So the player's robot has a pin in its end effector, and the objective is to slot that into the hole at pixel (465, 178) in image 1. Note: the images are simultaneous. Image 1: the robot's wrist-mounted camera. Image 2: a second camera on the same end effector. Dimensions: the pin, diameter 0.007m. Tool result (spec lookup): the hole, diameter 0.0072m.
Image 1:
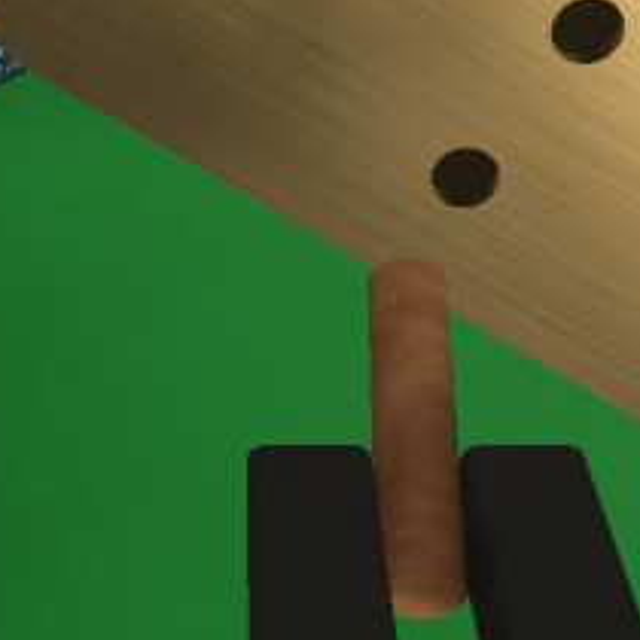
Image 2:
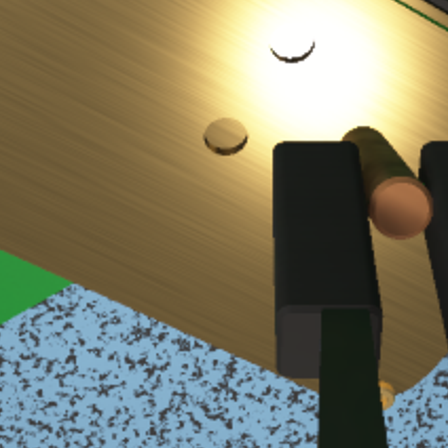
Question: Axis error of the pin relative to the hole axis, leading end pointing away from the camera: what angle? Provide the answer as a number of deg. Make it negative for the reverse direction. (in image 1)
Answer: -20.1
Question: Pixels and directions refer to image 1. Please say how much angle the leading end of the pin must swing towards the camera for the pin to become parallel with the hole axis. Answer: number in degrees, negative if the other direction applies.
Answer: -20.1
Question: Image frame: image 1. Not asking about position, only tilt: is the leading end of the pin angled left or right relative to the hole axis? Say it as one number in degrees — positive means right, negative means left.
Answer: +3.6
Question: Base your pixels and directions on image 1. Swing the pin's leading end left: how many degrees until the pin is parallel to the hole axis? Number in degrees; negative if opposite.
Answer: +3.6
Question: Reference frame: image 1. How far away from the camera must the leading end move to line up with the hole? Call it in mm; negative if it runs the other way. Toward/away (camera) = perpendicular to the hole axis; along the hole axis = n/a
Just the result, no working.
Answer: +5
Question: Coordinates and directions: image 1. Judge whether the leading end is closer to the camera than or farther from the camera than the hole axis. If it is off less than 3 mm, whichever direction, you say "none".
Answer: closer
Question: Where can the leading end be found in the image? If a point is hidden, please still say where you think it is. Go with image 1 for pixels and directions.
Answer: (407, 277)
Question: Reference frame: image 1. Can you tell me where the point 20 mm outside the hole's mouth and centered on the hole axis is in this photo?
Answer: (484, 282)
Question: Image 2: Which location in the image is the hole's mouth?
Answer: (292, 43)
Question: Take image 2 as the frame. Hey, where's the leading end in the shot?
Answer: (362, 150)
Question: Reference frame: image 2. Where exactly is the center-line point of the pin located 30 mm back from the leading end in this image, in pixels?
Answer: (400, 207)
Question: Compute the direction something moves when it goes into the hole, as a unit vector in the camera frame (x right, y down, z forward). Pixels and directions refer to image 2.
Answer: [-0.04, -0.40, 0.91]
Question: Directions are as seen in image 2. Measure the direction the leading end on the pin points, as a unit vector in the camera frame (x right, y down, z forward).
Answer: [-0.04, -0.06, 1.00]
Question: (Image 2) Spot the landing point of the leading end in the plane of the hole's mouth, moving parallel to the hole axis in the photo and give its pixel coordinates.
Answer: (340, 64)
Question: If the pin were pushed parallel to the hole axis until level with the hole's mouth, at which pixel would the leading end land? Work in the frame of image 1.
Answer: (392, 143)
